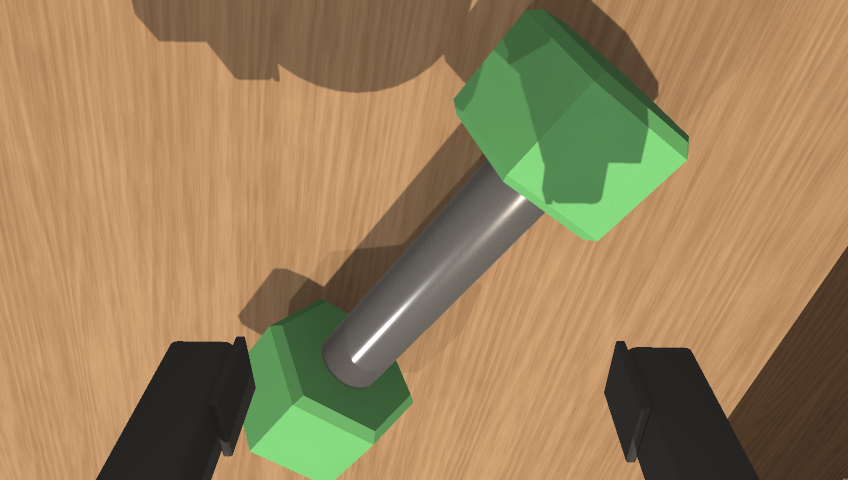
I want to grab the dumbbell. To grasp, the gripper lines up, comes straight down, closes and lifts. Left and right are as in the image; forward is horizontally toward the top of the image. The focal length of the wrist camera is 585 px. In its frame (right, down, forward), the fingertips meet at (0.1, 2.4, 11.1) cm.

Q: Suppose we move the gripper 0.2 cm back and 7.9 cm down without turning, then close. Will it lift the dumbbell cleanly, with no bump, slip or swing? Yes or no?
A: No
